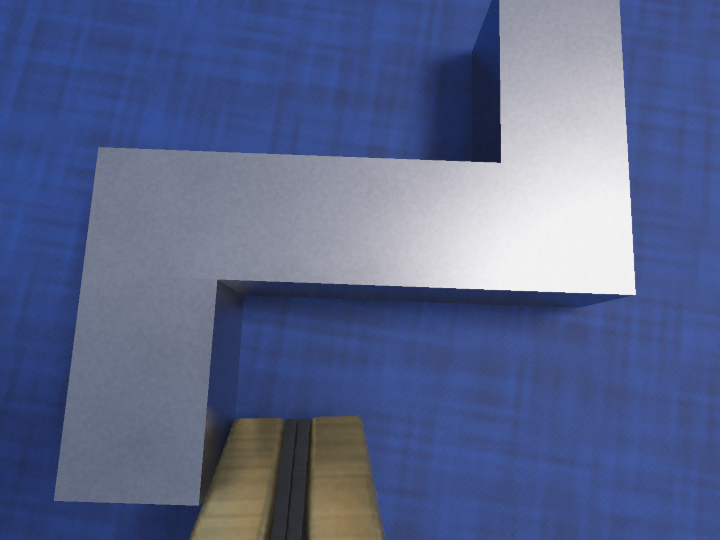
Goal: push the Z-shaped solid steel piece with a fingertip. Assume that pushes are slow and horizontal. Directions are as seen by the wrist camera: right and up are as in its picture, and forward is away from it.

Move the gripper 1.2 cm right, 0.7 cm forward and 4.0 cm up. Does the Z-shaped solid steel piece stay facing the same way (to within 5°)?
Yes.
